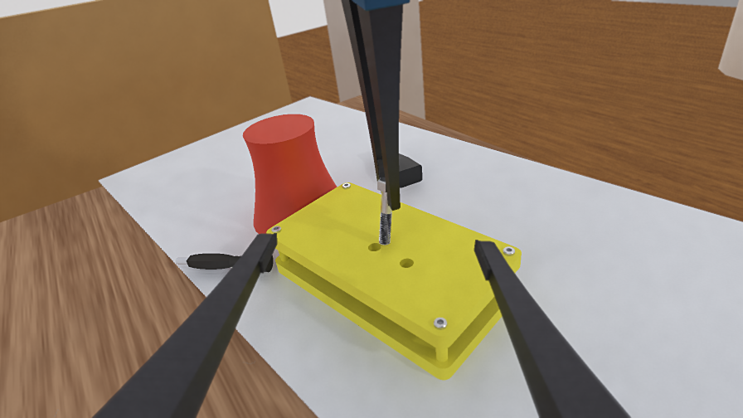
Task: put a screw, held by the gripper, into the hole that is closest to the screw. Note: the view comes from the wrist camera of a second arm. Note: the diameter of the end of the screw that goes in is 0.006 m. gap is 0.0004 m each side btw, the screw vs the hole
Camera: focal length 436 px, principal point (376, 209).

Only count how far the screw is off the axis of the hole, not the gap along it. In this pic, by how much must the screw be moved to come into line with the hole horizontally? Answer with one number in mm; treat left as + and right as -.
+5.3 mm

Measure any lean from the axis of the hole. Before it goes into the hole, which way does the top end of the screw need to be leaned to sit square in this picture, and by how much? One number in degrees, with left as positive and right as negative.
9.9°

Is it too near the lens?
No

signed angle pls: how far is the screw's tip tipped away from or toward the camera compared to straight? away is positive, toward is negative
-10.7°

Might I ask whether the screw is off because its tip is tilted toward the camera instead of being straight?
Yes

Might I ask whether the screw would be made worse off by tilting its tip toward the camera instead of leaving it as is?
Yes
